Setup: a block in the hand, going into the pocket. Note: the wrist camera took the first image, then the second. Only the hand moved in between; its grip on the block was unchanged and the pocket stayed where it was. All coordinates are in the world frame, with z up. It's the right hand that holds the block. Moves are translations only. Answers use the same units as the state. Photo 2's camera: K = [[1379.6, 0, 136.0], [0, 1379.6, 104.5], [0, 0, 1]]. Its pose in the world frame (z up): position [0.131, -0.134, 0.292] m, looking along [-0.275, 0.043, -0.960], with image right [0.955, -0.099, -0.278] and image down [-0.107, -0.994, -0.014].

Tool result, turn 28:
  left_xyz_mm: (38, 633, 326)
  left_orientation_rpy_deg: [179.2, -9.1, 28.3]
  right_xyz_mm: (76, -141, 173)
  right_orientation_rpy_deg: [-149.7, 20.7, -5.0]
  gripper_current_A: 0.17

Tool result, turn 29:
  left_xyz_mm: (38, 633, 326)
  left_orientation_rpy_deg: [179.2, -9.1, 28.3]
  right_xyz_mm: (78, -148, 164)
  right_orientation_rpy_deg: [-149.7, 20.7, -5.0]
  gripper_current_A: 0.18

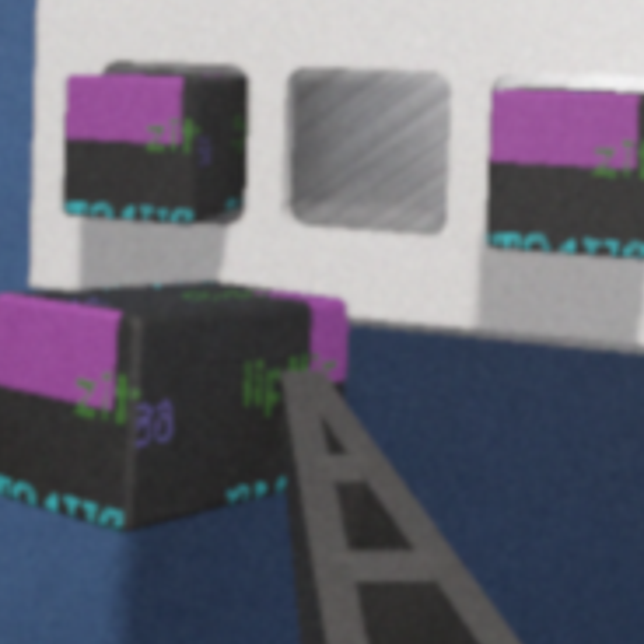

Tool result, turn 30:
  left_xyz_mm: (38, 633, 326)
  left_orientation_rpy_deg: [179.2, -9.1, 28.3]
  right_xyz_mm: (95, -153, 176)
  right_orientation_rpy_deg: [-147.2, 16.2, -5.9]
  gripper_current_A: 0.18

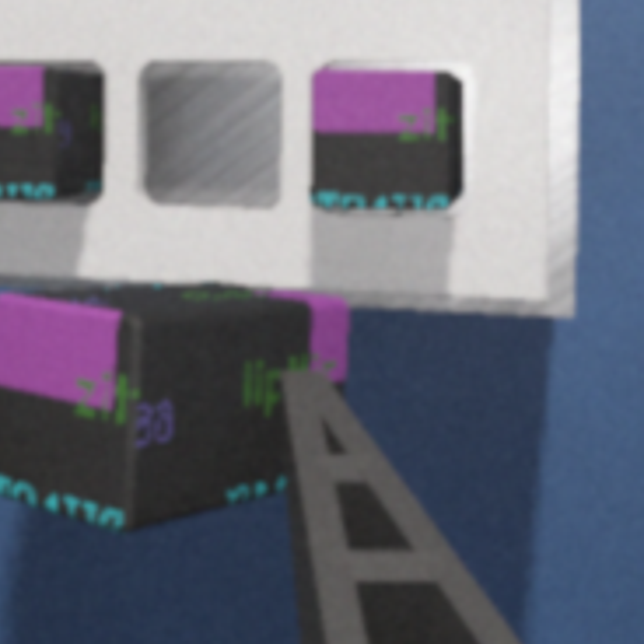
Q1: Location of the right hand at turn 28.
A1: (76, -141, 173)
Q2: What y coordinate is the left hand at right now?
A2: 633 mm
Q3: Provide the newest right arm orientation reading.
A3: [-147.2, 16.2, -5.9]
